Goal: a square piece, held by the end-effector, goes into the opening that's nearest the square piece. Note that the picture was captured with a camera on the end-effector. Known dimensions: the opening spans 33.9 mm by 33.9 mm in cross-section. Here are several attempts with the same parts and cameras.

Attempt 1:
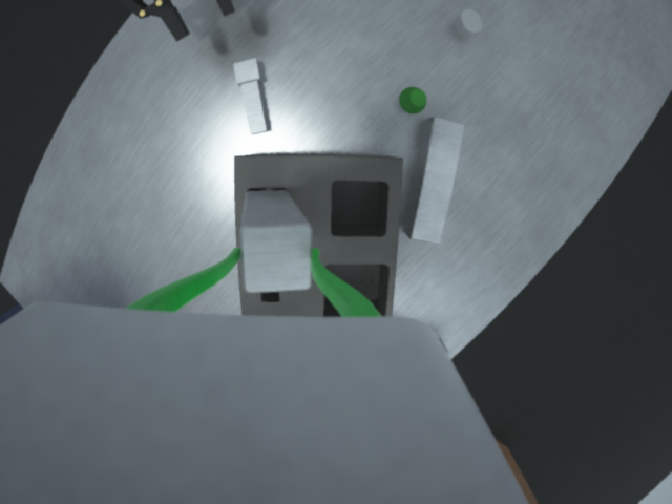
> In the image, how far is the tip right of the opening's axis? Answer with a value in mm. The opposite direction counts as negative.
+2.2
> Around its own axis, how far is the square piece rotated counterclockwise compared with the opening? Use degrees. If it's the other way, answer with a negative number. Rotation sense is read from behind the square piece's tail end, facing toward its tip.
0
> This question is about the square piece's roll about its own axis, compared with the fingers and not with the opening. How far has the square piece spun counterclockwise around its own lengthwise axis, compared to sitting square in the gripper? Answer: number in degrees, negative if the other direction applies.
0
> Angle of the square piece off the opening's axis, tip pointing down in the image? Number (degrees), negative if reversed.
-1
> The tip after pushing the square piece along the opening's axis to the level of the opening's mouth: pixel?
(269, 208)
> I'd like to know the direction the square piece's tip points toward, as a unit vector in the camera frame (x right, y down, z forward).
[-0.23, -0.30, 0.93]

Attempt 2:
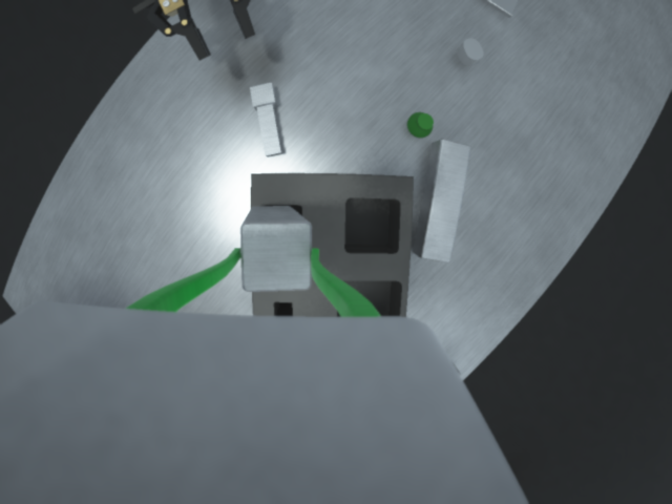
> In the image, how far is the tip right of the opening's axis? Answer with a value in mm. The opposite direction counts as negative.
-7.1
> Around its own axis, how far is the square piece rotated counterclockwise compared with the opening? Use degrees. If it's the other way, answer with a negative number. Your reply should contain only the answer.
0
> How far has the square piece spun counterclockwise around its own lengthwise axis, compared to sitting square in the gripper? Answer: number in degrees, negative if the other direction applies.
0
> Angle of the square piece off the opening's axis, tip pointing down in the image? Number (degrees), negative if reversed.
-1
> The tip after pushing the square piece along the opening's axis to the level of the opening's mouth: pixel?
(274, 224)
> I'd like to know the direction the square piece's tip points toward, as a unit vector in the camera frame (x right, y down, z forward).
[-0.20, -0.19, 0.96]

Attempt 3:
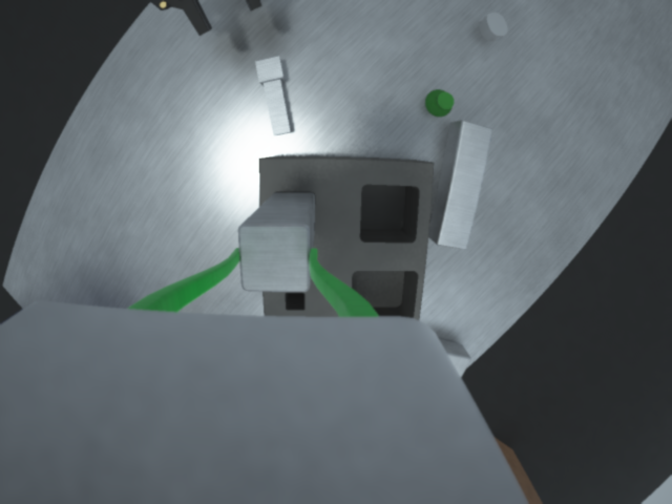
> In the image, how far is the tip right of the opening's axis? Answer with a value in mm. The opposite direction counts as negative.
0.0
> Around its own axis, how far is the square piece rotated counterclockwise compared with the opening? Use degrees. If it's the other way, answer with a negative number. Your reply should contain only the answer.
0
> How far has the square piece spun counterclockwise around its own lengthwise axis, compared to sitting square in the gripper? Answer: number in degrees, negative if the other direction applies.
0
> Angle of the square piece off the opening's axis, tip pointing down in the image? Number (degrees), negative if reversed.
0
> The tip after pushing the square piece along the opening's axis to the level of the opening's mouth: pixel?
(293, 212)
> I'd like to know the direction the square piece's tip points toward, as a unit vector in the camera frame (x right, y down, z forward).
[-0.04, -0.29, 0.96]
